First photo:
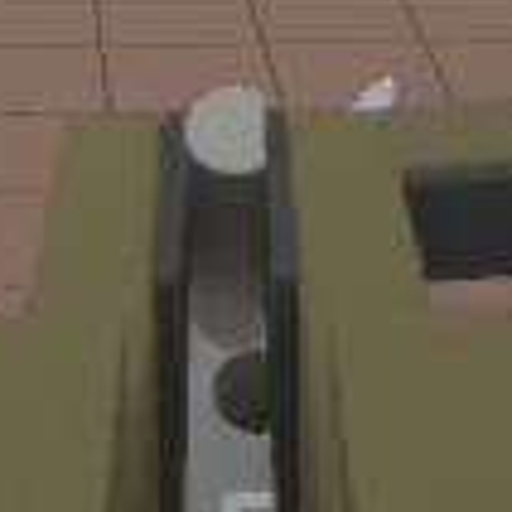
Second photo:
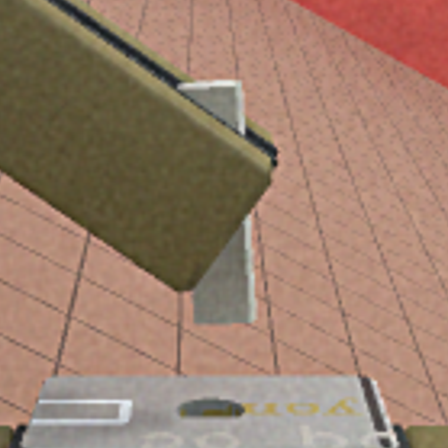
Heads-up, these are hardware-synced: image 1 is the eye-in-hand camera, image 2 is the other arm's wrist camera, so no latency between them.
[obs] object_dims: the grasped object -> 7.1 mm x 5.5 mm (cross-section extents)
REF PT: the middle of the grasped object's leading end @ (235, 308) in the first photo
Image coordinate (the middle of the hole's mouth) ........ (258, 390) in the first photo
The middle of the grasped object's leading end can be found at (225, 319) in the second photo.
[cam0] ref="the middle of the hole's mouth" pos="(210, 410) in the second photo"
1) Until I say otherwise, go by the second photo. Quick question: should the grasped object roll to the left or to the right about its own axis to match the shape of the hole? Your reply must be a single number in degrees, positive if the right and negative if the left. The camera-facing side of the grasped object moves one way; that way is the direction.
3

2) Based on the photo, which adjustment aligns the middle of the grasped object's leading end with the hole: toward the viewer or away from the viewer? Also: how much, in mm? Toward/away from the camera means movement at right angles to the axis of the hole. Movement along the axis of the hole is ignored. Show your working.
The second photo: tip at (225, 319), hole at (210, 410)
The first photo: tip at (235, 308), hole at (258, 390)
Let g be the gap along the axis, d the offset away from the second photo's camera, and s the offset to the right in the second photo
s ≈ 1.6 mm
In the second photo it looks 10.2 mm out along the axis: 0.94 g + 0.34 d = 10.2
In the first photo it looks -1.9 mm across the axis (right is positive): -1.0 d - 0.07 s = -1.9
Solving: g = 10.2 mm, d = 1.8 mm
So: toward, 1.8 mm

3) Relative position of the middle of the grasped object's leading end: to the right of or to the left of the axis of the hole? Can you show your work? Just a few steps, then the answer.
Tip at (225, 319), hole at (210, 410)
Gap along the axis ≈ 10.2 mm
Pushed straight in, it lands at (224, 405)
Its miss has a component of 14.3 px to the right
Scale that way ≈ 8.83 px/mm
Offset = 14.3 / 8.83 = 1.6 mm
So: right

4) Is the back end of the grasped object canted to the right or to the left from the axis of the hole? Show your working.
Tip at (225, 319)
20 mm back along its center line: (213, 144)
If it were straight, that would be at (225, 144)
The difference has a component of 12.1 px to the left
At about 9.15 px/mm, that's 12.1 / 9.15 = 1.3 mm
Its back end leans asin(1.3 / 20) = 4° that way, so its tip points to the right
So: left
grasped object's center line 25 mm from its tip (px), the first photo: (235, 141)
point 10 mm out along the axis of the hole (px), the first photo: (258, 326)
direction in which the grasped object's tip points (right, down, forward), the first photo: [0.01, 0.65, 0.76]
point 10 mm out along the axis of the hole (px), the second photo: (210, 325)
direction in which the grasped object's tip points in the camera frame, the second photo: [0.07, 0.97, 0.22]
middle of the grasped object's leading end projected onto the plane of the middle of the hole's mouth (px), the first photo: (236, 374)

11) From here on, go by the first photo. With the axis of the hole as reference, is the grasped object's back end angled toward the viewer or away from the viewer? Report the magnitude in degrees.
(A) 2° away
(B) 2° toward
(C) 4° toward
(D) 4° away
C
